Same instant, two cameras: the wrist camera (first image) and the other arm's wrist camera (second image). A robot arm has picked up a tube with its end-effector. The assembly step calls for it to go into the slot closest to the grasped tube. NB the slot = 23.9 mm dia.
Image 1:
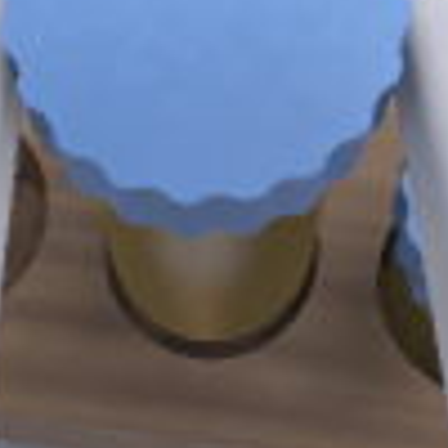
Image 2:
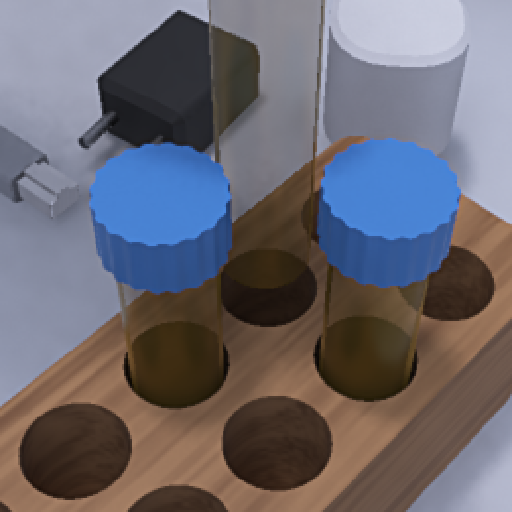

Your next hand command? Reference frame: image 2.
It's lined up and straight, so guide it straight in.
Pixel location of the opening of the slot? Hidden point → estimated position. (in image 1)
(211, 246)
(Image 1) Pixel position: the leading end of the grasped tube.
(212, 238)
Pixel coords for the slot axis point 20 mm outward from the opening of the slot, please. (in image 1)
(209, 215)
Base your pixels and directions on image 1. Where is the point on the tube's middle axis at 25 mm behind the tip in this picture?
(210, 196)
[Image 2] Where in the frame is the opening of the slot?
(267, 286)
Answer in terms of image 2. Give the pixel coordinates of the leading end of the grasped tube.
(264, 255)
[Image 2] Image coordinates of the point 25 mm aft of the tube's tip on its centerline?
(265, 178)
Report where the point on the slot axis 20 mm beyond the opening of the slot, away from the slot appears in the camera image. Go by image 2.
(268, 230)
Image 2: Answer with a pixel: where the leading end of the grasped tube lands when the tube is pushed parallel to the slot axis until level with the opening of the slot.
(264, 285)
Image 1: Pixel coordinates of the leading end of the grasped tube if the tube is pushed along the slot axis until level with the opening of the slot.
(213, 253)
